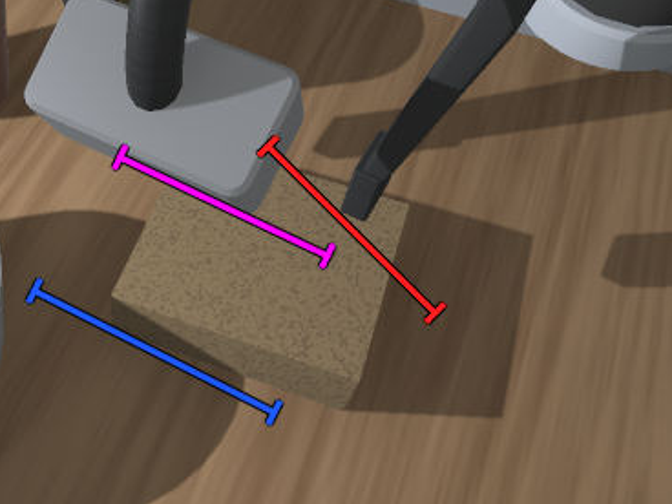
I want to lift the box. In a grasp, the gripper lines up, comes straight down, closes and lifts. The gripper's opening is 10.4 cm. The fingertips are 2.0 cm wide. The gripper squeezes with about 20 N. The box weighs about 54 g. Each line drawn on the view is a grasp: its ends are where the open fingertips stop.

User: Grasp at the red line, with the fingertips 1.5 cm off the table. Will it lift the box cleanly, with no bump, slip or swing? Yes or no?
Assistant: No
